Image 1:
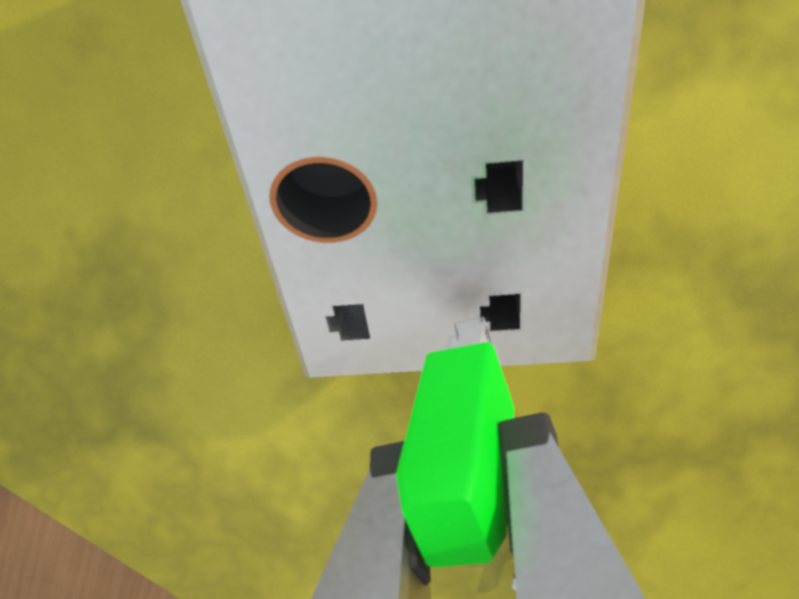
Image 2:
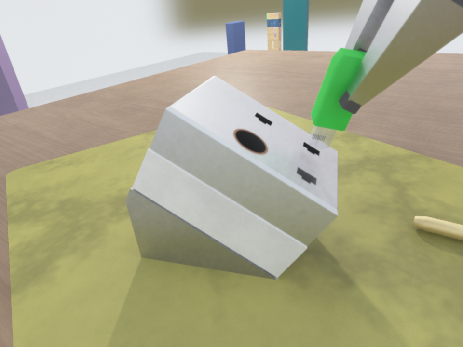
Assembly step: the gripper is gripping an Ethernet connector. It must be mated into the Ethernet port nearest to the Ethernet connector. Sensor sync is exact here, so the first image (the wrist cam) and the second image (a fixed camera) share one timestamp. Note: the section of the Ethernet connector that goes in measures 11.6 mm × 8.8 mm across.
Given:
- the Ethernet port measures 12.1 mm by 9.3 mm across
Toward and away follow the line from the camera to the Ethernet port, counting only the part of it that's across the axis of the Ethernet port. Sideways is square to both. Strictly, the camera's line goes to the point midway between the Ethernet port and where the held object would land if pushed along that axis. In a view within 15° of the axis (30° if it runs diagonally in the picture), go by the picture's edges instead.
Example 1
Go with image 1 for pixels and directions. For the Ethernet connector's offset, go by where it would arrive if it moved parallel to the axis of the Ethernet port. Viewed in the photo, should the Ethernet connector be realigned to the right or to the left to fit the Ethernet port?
Right

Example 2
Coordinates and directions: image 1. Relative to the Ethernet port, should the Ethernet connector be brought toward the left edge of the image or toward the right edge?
It should be brought toward the right edge.

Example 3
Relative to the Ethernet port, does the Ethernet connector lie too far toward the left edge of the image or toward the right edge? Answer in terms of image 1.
It lies too far toward the left edge.

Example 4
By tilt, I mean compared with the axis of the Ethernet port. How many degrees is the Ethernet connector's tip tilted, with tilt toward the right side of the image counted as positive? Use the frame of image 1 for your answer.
7.0°

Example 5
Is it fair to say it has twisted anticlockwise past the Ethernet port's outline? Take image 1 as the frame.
Yes

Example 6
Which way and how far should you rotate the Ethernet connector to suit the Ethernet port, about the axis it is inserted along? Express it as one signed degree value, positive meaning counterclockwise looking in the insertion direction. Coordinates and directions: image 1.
-14.8°

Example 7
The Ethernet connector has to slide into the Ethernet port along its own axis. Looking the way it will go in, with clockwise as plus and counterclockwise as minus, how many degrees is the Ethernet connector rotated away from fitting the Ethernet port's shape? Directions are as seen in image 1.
-14.8°

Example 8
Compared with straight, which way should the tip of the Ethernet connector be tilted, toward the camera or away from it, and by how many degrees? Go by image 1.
Toward the camera, 15.8°

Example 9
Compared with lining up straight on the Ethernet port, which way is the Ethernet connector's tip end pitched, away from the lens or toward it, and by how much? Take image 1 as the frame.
Away from the lens, 15.8°

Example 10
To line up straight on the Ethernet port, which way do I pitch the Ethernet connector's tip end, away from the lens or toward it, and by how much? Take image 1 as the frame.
Toward the lens, 15.8°
